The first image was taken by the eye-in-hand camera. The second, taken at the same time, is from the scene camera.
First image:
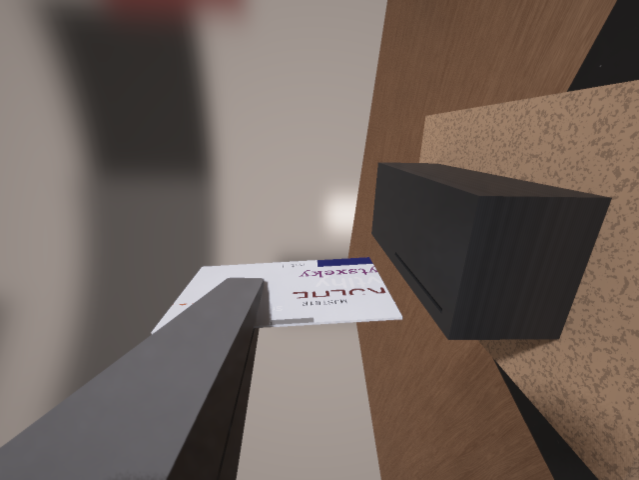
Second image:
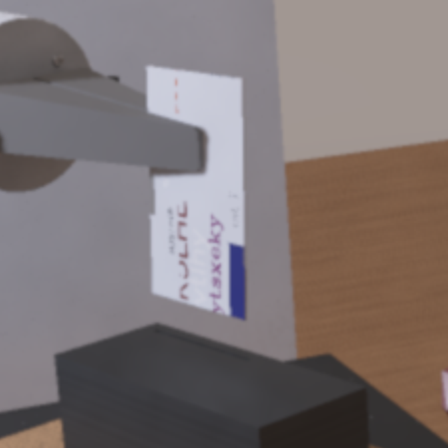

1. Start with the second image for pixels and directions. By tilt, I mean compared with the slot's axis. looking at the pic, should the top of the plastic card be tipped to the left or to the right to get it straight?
left

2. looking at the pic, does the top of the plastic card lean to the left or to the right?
right

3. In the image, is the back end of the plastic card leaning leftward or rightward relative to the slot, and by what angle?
Rightward, 3°

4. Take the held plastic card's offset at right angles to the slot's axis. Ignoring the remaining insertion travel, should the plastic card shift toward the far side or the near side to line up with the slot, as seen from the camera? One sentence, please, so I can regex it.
It should shift toward the near side.

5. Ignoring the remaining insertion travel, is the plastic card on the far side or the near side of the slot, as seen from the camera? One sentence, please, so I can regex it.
It is on the far side.

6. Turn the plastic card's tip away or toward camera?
away

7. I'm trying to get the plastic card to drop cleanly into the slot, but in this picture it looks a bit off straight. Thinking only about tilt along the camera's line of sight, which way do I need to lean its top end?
Toward the camera

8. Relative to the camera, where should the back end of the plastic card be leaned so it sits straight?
Toward the camera
